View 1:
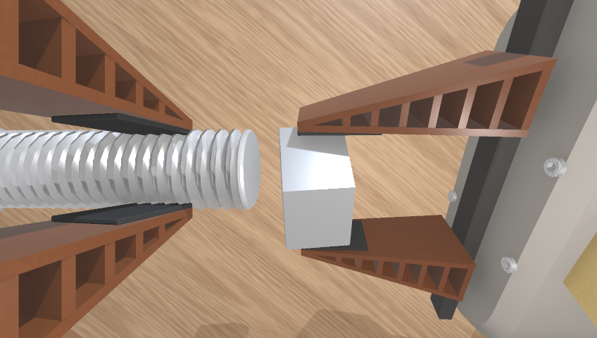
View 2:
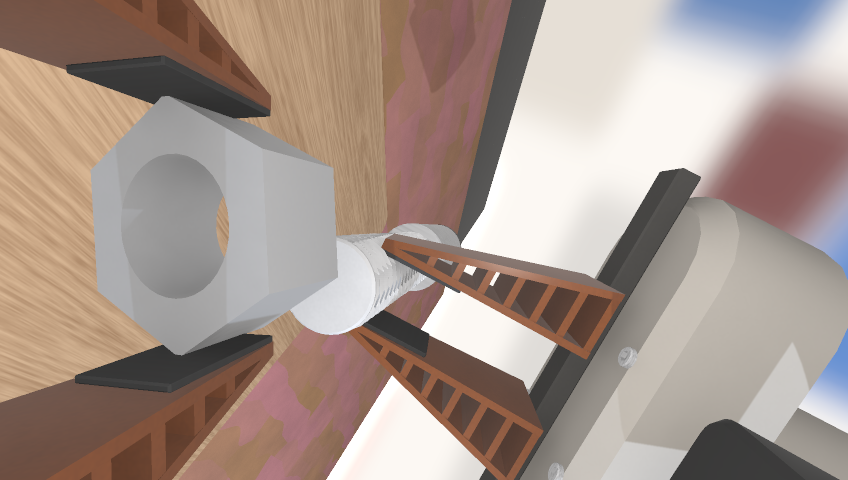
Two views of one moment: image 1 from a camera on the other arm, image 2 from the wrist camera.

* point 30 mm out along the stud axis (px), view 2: x=240, y=316
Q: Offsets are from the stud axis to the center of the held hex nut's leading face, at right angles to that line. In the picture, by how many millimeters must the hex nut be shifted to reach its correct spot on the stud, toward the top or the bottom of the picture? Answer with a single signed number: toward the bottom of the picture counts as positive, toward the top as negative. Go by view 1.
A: -6 mm
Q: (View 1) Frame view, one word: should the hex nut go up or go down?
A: up
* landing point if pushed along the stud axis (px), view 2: x=276, y=226
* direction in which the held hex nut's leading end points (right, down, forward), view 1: [-1.00, 0.06, -0.05]
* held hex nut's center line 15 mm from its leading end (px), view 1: x=324, y=184
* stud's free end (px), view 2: x=327, y=286
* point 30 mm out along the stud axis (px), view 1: x=357, y=169
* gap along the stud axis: 7 mm
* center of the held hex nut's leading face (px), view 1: x=282, y=186
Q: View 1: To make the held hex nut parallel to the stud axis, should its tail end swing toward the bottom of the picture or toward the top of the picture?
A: down
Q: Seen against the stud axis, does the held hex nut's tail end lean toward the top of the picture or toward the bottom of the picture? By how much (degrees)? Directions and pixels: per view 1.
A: 3.7° up
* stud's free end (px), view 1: x=253, y=169
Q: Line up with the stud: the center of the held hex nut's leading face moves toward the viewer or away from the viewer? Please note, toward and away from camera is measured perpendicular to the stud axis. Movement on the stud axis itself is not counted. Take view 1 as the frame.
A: toward
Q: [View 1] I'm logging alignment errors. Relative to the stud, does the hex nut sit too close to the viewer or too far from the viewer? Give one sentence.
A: It sits too far from the viewer.
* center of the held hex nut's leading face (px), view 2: x=259, y=226
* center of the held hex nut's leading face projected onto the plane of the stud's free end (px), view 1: x=264, y=186
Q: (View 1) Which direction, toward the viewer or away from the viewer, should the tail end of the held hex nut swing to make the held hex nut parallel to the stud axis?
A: toward
